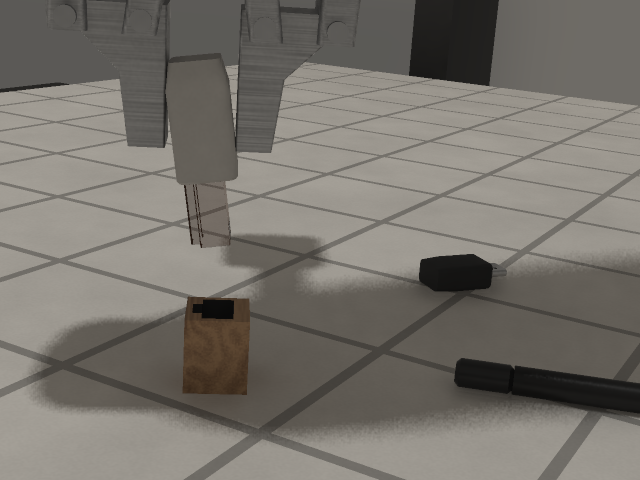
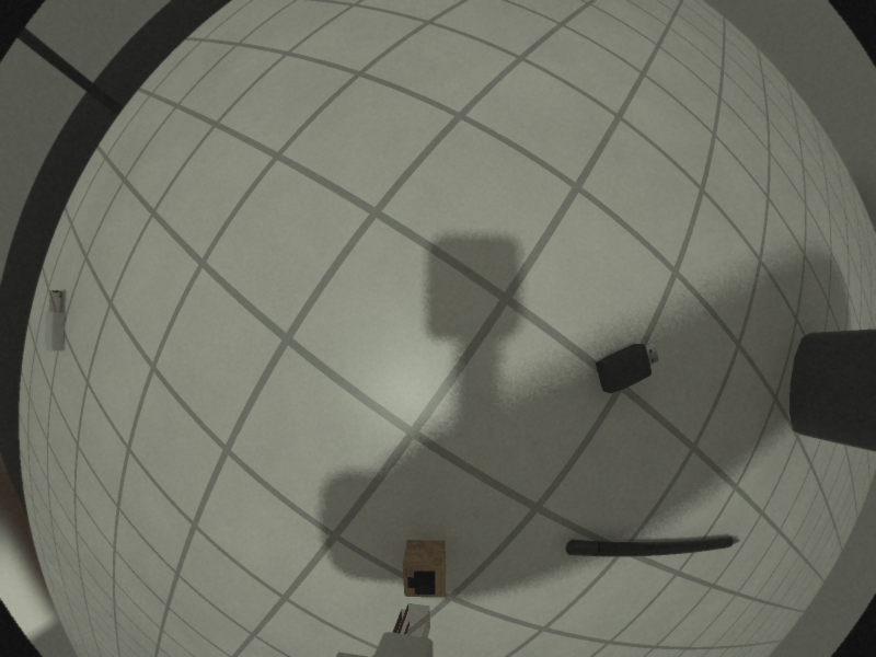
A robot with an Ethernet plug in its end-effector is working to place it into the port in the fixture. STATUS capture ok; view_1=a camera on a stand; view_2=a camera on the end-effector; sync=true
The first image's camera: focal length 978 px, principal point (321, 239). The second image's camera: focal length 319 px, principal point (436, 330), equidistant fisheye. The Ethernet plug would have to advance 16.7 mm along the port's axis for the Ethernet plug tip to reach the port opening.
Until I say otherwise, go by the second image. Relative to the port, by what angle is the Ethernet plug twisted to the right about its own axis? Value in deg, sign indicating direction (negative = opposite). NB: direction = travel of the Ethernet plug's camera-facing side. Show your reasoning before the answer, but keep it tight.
Across its tip, its midline runs from (405, 613) to (433, 617)
Matched to the port, that would run from (405, 613) to (433, 617)
So it's rolled about 0°
So: 0

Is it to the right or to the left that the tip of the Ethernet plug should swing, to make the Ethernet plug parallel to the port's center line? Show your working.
Tip at (419, 615)
10 mm back along its center line: (412, 637)
If it were straight, that would be at (417, 638)
The difference has a component of 5.1 px to the left
At about 3.57 px/mm, that's 5.1 / 3.57 = 1.4 mm
Its tail end leans asin(1.4 / 10) = 8° that way, so its tip points to the right
So: Left

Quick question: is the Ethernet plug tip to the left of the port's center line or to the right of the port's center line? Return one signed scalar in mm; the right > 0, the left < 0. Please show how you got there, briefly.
Tip at (419, 615), port at (424, 583)
Gap along the axis ≈ 16.7 mm
Pushed straight in, it lands at (421, 583)
Its miss has a component of 2.8 px to the left
Scale that way ≈ 2.89 px/mm
Offset = 2.8 / 2.89 = 1.0 mm
So: -1.0

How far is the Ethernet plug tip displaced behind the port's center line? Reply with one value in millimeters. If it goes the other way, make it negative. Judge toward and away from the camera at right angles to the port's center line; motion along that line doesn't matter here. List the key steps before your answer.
The second image: tip at (419, 615), port at (424, 583)
The first image: tip at (216, 239), port at (218, 309)
Let g be the gap along the axis, d the offset away from the second image's camera, and s the offset to the right in the second image
s ≈ -1.0 mm
In the second image it looks 11.4 mm out along the axis: 0.68 g + 0.73 d = 11.4
In the first image it looks 15.6 mm out along the axis: 0.93 g - 0.36 d - 0.02 s = 15.6
Solving: g = 16.8 mm, d = 0.0 mm
So: 0.0
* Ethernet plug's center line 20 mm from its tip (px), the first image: (206, 153)
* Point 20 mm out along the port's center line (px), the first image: (221, 226)
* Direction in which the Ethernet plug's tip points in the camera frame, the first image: [0.08, 0.96, 0.28]
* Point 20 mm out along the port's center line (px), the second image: (422, 622)
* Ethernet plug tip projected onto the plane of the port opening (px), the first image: (213, 308)
